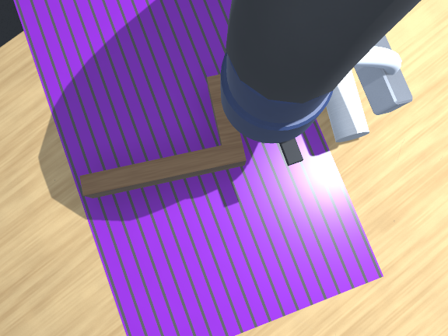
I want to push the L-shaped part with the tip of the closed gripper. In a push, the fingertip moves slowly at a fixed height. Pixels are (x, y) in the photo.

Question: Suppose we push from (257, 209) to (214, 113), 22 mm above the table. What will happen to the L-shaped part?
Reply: It slides, and turns counterclockwise by about 35° (seen from above).
